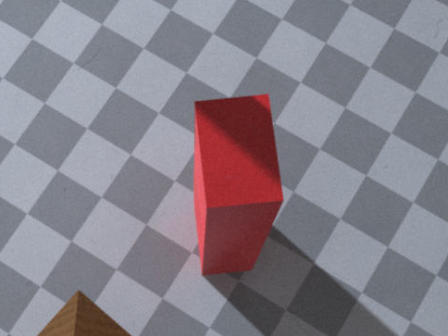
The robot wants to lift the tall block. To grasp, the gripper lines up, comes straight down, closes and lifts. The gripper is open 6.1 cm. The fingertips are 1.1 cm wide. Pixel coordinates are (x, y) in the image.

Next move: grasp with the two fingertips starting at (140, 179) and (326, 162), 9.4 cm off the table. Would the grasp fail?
No
